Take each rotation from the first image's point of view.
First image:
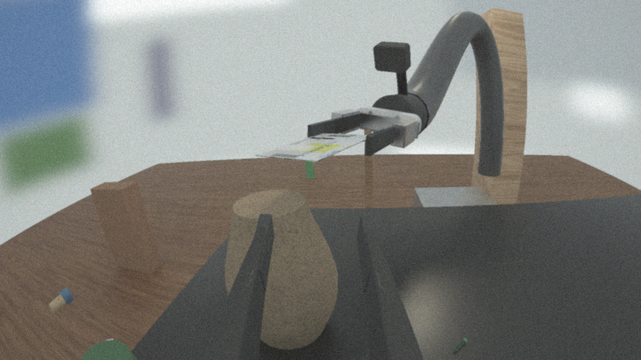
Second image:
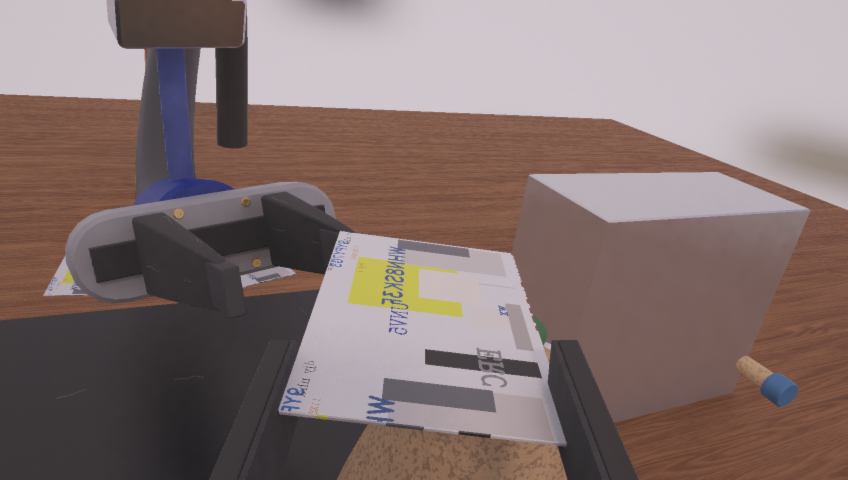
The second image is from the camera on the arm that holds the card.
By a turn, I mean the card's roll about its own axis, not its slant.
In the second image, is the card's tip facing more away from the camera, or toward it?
away
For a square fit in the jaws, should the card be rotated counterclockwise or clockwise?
clockwise
